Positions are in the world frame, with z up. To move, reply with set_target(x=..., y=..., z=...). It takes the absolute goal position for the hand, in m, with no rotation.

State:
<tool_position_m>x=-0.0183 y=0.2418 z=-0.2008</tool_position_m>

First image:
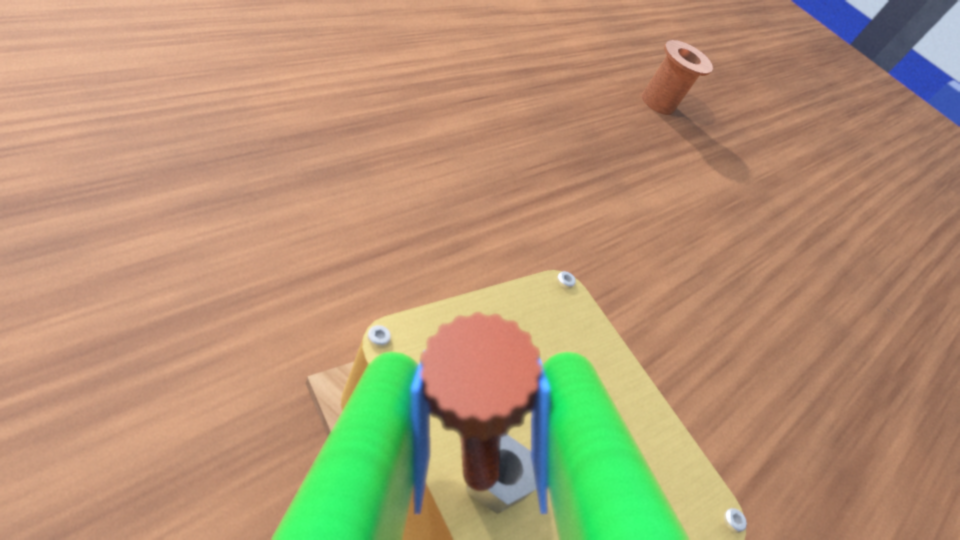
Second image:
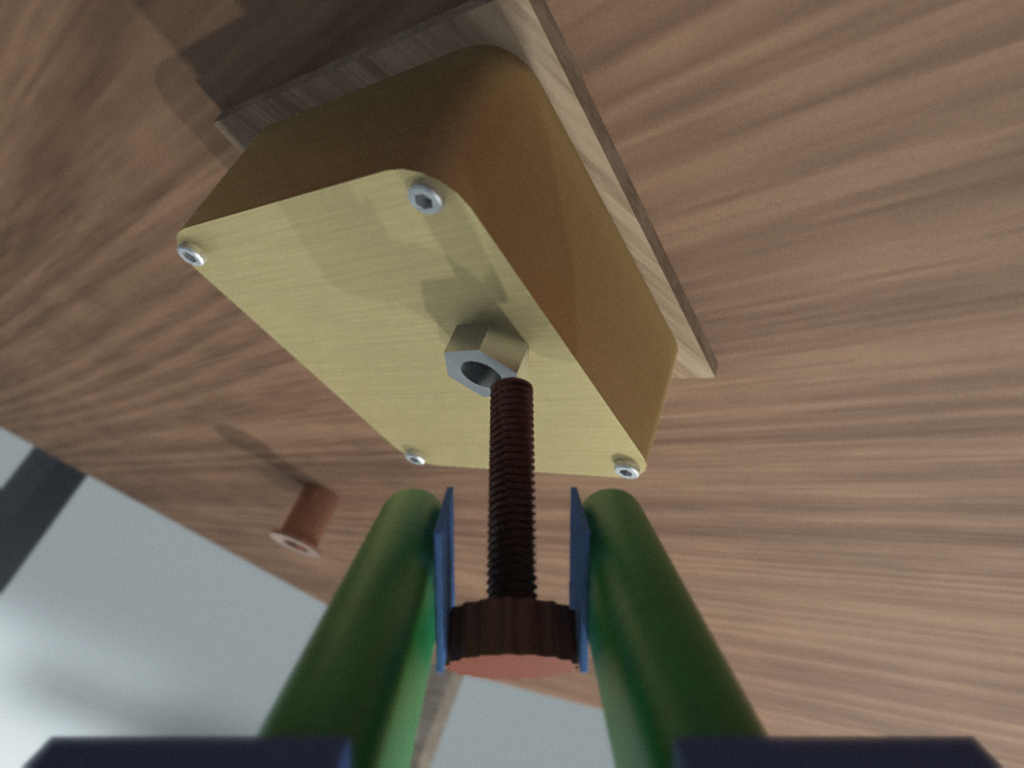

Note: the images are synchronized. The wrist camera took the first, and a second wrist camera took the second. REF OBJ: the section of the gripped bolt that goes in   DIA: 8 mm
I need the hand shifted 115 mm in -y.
set_target(x=-0.0183, y=0.1268, z=-0.2008)

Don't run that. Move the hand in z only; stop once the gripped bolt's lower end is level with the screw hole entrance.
set_target(x=-0.0183, y=0.2418, z=-0.2036)
